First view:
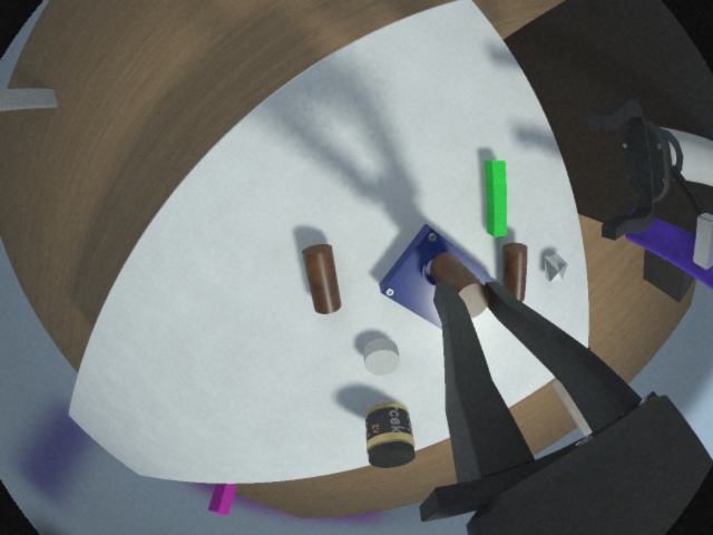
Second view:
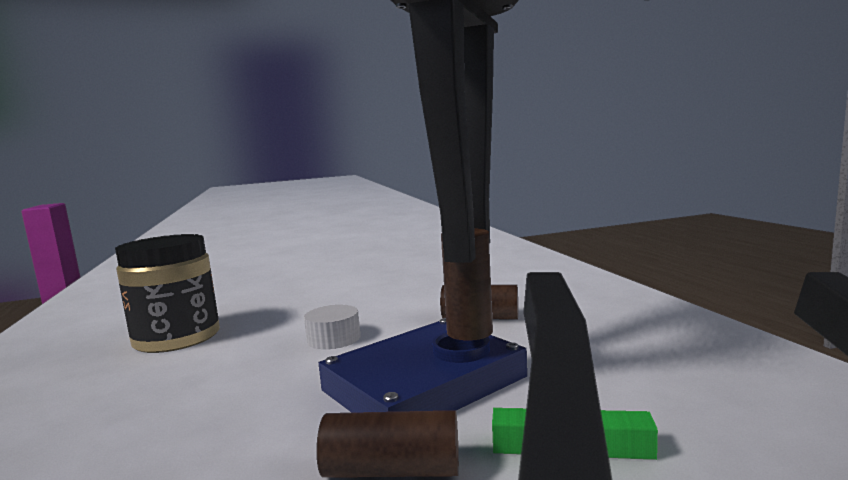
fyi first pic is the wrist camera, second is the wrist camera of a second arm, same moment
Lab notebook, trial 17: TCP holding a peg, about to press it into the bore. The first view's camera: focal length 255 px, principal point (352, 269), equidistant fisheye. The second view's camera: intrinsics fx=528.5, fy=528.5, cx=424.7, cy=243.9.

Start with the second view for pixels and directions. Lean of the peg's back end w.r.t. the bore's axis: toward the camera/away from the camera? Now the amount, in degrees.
0°

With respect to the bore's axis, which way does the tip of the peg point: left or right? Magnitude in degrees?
0°

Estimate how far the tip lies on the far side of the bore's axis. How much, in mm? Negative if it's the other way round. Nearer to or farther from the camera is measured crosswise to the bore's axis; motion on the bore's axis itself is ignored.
-2.4
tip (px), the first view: (444, 267)
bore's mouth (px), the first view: (440, 270)
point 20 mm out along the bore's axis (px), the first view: (448, 281)
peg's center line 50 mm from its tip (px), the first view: (469, 298)
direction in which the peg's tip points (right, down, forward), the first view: [0.00, -0.39, 0.92]
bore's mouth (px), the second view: (460, 340)
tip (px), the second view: (469, 331)
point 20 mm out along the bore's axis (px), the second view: (458, 305)
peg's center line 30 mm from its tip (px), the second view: (467, 277)
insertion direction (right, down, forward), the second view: [0.07, 0.98, 0.21]
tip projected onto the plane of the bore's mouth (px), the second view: (470, 341)
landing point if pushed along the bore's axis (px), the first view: (442, 264)

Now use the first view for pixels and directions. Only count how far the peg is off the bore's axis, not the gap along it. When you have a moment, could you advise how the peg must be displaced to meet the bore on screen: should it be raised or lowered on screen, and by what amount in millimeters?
Lowered, 5.6 mm

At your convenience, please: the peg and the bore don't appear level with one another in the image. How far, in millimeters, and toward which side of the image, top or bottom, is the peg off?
Toward the top, 5.6 mm
